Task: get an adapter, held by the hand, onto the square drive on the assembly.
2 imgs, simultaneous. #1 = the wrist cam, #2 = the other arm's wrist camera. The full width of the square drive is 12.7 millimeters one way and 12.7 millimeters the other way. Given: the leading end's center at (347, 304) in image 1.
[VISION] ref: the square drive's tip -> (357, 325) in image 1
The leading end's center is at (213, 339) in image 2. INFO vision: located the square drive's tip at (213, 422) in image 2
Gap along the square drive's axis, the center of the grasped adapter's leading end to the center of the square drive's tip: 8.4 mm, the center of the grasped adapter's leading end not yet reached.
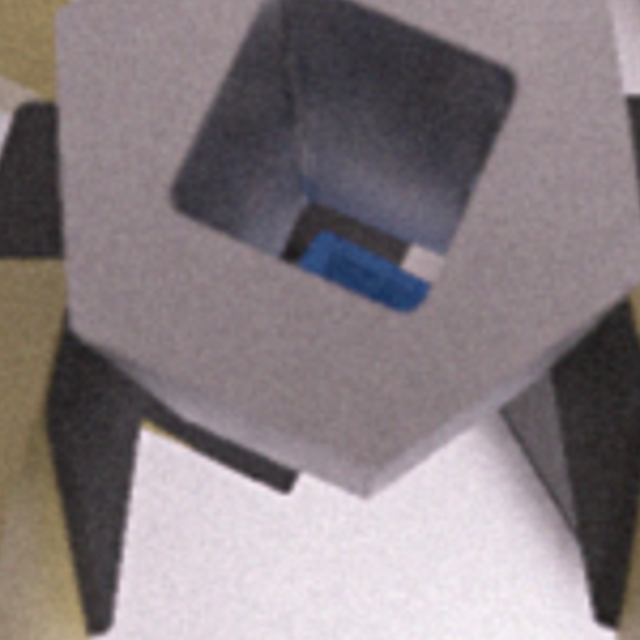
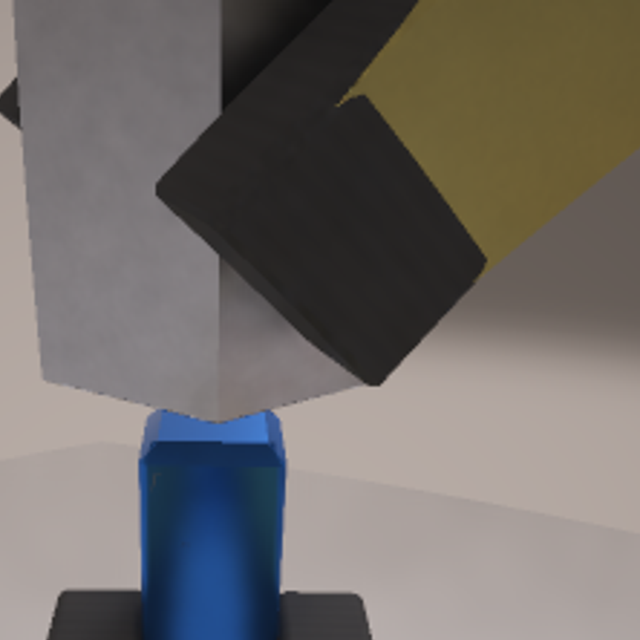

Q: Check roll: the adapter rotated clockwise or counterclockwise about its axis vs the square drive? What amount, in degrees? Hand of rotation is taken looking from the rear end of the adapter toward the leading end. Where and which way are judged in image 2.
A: counterclockwise, 1°
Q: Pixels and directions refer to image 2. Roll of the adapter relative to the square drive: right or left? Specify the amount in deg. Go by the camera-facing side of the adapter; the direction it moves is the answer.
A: right, 1°
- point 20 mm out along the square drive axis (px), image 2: (216, 201)
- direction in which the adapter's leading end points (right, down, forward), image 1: [-0.01, 0.22, 0.98]
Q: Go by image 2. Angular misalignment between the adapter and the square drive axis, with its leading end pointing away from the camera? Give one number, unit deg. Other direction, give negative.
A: 8
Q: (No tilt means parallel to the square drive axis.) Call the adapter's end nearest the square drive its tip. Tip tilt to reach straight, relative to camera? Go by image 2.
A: 8° toward the camera.
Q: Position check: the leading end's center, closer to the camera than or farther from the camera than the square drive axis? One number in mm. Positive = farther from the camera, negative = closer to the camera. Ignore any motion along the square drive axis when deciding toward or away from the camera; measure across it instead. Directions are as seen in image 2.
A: -2.1
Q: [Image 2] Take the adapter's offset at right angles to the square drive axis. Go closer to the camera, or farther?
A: Farther.
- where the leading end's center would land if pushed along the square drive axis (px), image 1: (335, 313)
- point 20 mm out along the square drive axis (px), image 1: (393, 303)
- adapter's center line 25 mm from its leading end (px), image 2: (215, 46)
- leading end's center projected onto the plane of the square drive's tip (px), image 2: (212, 430)
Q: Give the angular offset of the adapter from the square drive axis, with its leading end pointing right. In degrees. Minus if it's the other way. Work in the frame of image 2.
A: 1
